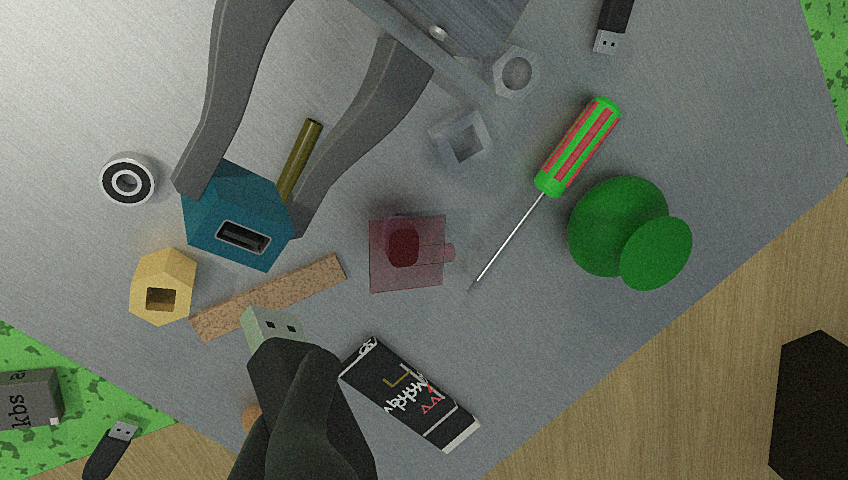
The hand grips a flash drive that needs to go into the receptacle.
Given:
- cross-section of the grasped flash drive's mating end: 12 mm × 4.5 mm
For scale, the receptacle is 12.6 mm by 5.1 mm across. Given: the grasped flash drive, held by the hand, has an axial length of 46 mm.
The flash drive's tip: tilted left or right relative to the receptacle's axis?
left
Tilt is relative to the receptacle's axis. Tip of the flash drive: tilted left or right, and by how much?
Left by 4°
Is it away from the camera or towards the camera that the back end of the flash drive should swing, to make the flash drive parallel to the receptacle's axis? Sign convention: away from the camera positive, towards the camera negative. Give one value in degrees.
-6
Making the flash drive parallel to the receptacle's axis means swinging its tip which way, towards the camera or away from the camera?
away
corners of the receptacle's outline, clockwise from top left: (225, 220), (270, 238), (260, 254), (215, 236)
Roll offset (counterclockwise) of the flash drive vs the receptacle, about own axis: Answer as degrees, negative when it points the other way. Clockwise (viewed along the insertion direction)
0
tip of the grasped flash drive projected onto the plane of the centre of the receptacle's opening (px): (248, 249)
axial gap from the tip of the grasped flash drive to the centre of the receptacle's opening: 27 mm
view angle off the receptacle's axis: 33 degrees
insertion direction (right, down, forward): [-0.40, -0.52, 0.76]
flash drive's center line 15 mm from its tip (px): (289, 366)
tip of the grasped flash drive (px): (268, 316)
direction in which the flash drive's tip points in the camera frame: [-0.47, -0.59, 0.66]
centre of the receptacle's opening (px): (243, 237)
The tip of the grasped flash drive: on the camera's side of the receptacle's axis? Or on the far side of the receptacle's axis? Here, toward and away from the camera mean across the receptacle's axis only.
far side
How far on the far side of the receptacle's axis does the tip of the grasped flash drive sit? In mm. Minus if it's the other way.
4
